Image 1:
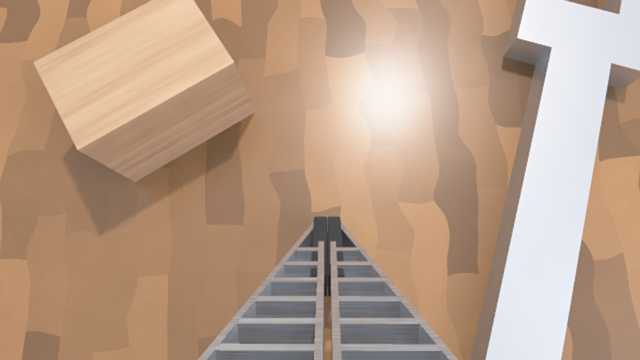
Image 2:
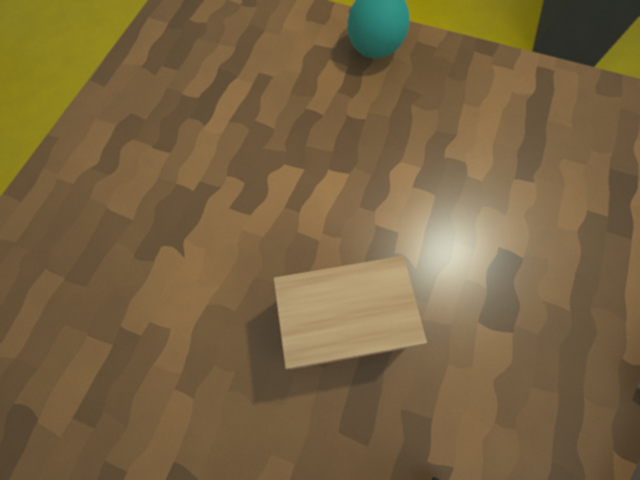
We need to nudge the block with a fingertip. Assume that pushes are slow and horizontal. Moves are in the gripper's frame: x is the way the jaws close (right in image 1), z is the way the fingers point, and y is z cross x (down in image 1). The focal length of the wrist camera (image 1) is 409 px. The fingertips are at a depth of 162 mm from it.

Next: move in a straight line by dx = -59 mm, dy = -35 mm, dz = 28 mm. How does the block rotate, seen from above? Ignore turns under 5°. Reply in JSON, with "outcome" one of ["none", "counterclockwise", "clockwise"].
{"outcome": "none"}
